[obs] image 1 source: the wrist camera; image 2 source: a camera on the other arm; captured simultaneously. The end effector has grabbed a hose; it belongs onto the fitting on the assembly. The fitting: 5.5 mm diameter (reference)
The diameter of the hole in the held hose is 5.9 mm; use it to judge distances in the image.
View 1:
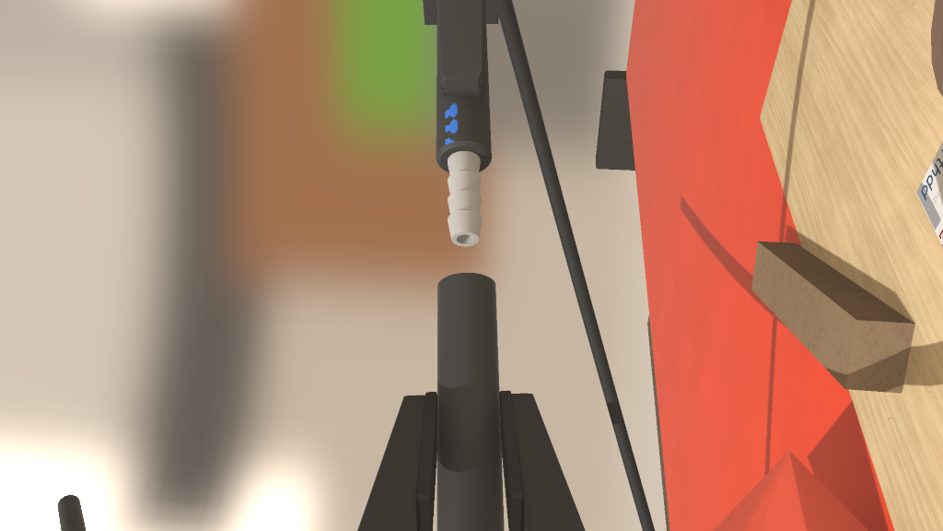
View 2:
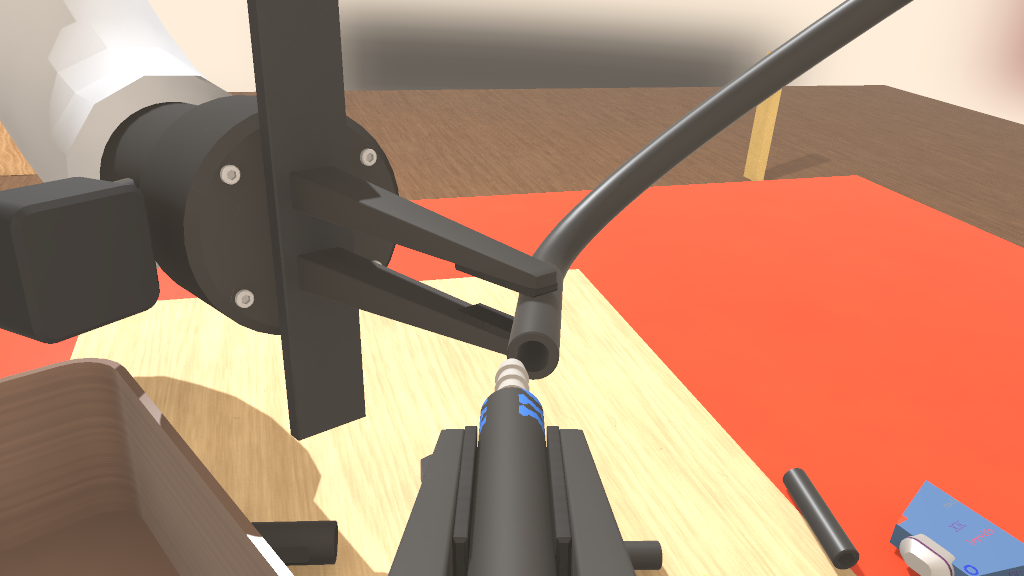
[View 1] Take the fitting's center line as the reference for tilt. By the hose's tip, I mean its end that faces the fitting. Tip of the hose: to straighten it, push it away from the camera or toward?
Away
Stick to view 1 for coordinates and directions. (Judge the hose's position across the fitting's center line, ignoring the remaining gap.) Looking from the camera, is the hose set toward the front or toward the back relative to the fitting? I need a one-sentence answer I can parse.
It is set toward the back.
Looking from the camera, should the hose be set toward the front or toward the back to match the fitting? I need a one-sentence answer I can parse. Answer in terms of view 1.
It should be set toward the front.
